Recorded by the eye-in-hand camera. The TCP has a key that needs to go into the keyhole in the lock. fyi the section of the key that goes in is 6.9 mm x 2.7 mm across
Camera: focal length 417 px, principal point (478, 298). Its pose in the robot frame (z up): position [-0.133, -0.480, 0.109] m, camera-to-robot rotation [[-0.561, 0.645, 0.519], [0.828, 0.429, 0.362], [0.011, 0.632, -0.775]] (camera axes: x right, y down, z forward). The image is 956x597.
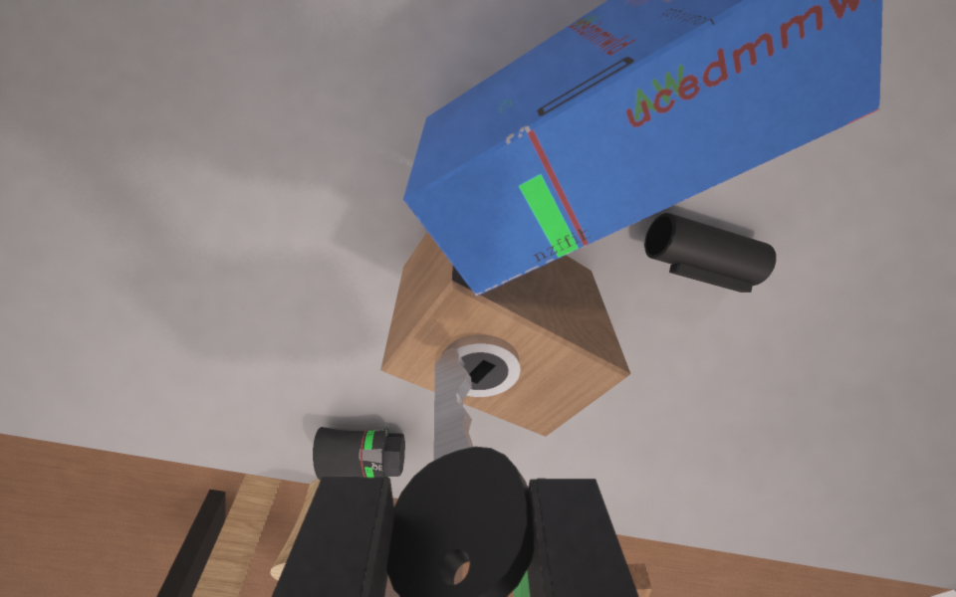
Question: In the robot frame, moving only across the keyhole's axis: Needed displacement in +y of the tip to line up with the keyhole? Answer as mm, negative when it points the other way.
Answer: 8.7
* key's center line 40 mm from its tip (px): (460, 544)
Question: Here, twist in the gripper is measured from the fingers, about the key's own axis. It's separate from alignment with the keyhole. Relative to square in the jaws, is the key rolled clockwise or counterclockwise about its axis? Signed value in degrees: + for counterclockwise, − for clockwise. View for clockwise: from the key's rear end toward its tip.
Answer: 27
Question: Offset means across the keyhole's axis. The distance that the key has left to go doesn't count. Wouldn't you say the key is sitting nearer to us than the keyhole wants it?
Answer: Yes
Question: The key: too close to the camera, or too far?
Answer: Too close
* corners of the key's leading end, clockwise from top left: (445, 350), (453, 347), (459, 355), (450, 359)
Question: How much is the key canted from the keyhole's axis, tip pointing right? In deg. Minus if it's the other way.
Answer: -4
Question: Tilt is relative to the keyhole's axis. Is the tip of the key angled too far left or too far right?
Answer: Too far left
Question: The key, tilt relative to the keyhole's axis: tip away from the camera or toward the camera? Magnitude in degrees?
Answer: away, 7 degrees
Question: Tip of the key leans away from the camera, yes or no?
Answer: Yes
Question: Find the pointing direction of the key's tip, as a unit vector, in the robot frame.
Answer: [0.14, 0.01, -0.99]
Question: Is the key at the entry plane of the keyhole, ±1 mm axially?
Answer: yes
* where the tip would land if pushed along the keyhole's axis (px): (452, 352)
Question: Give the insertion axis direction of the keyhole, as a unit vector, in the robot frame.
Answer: [0.00, 0.00, -1.00]
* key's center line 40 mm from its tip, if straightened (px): (441, 561)
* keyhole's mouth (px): (480, 372)
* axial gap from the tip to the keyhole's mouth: 0.4 mm
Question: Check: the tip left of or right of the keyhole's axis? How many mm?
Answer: left, 6.2 mm
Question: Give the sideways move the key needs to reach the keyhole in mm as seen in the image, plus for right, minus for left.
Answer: +6.2 mm
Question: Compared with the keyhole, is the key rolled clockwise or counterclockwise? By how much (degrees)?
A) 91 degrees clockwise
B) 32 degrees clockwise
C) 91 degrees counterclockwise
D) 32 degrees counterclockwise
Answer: B
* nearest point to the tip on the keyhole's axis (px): (480, 373)
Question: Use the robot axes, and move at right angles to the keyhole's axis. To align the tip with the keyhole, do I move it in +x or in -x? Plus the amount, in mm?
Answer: +x, 2.1 mm
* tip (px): (452, 353)
